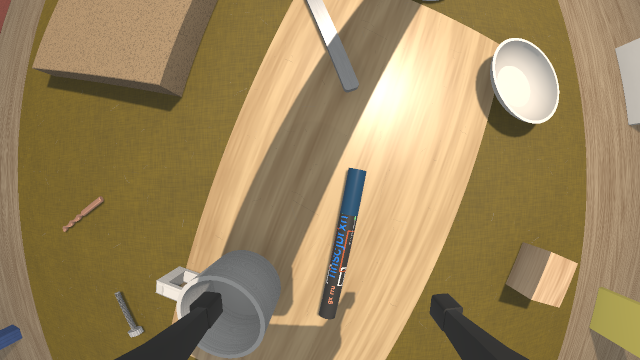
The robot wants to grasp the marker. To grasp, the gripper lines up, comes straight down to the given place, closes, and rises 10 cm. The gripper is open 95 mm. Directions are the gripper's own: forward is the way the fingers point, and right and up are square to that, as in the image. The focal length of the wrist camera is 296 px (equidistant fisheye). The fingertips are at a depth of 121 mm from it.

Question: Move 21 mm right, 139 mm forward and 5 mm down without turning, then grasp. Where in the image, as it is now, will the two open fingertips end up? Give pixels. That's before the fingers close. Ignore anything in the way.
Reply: (297, 246) and (401, 245)

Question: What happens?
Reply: It's held firmly, and lifts cleanly.
